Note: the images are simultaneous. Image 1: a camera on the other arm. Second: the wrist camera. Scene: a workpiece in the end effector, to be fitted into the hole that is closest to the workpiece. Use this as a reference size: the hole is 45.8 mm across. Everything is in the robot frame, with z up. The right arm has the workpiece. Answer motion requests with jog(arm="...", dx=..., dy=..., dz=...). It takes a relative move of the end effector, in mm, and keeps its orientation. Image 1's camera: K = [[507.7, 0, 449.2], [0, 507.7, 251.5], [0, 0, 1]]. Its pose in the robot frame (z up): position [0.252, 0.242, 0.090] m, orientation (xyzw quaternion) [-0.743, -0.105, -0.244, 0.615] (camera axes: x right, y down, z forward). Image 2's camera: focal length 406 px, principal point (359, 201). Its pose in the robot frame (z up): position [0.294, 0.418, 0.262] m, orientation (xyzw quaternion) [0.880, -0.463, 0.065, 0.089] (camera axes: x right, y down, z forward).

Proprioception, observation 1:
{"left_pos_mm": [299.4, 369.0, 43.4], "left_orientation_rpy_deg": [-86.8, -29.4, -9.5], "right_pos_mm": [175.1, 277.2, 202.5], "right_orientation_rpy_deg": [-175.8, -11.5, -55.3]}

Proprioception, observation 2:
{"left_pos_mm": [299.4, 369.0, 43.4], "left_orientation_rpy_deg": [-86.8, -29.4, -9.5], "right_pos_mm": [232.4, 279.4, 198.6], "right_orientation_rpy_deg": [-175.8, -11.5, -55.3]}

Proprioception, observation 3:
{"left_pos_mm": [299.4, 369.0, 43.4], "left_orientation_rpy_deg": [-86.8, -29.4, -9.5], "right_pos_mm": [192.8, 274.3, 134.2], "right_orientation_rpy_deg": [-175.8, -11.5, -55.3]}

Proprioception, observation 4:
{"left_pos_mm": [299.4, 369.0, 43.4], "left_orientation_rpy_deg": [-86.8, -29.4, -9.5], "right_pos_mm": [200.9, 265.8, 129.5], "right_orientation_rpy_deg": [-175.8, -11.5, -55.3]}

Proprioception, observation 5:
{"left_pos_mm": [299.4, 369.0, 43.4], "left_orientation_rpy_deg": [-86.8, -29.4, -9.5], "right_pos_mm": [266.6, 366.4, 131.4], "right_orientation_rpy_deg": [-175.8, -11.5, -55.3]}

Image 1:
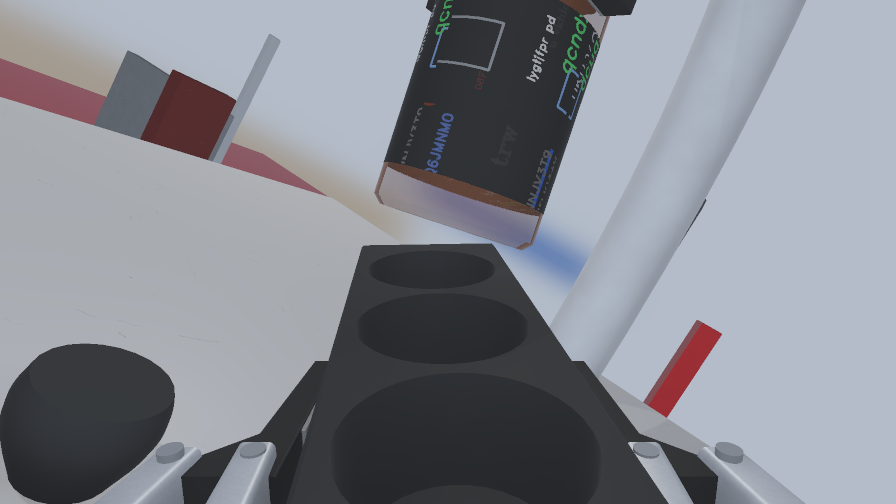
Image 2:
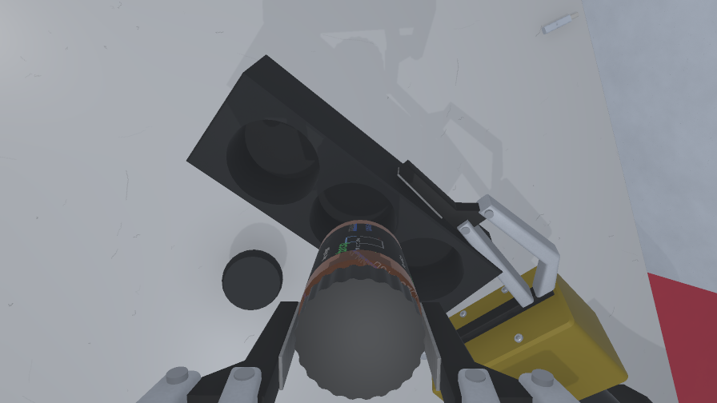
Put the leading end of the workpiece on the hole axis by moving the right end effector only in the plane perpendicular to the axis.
jog(arm="right", dx=-1.1, dy=6.6, dz=-0.2)
